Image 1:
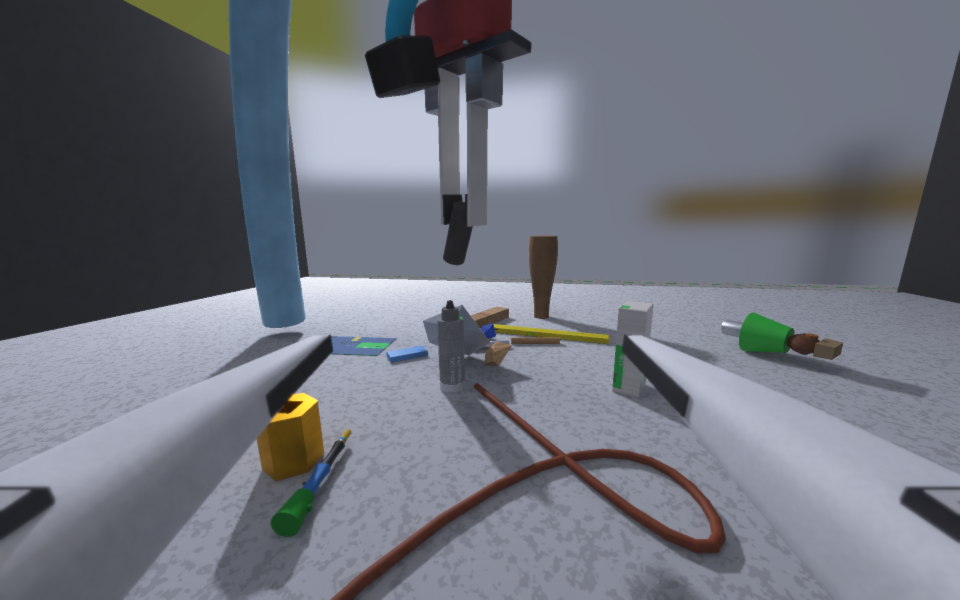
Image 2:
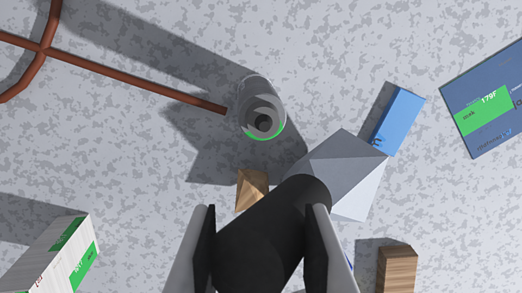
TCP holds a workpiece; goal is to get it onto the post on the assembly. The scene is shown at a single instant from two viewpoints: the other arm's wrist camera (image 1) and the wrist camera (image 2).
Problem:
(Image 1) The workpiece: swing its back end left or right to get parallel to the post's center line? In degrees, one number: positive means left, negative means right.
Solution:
12

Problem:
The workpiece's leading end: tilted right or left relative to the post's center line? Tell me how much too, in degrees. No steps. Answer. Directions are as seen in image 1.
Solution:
left, 12°

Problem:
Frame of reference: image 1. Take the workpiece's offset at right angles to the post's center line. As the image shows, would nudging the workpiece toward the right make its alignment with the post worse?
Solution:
Yes

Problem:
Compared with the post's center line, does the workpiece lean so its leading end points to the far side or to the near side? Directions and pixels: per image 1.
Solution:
far side

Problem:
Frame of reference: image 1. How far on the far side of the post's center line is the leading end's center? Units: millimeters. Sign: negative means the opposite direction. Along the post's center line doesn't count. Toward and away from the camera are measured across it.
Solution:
18.9

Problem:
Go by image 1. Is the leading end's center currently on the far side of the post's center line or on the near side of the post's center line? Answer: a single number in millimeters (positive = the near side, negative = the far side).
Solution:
-18.9
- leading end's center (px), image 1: [453, 259]
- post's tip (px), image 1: [449, 300]
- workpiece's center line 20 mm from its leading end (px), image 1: [458, 237]
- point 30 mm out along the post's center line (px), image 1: [448, 262]
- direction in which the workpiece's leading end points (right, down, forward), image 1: [-0.23, 0.79, 0.57]
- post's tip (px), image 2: [264, 126]
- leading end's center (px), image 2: [304, 200]
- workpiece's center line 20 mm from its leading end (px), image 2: [284, 222]
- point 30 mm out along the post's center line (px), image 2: [271, 153]
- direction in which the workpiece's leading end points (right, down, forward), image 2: [0.38, -0.16, 0.91]
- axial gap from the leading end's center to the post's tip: 30.3 mm
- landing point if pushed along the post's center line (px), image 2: [291, 165]
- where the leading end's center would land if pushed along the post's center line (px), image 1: [454, 295]
